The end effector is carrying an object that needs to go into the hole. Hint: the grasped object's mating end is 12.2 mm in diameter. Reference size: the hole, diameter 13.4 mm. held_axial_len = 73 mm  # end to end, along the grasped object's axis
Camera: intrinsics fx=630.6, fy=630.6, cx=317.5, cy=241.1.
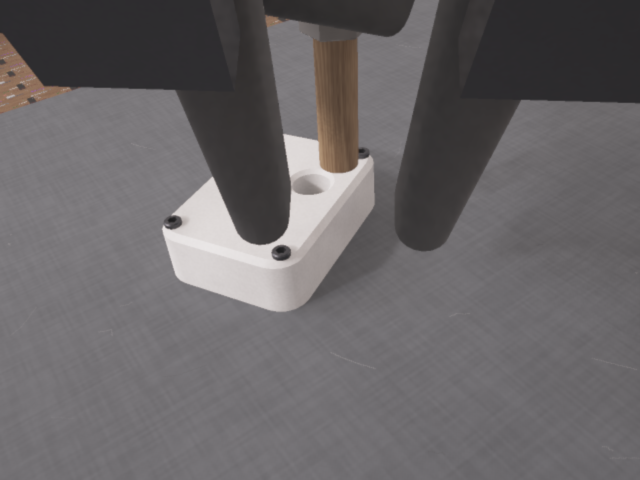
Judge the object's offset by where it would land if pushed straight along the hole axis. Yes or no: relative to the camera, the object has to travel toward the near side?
No

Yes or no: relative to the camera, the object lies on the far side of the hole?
No

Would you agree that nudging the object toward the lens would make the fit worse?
Yes

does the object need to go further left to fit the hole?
yes

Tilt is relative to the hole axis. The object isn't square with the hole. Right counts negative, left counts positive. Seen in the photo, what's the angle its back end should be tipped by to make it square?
2°

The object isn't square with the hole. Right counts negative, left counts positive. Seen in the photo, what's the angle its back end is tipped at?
-2°
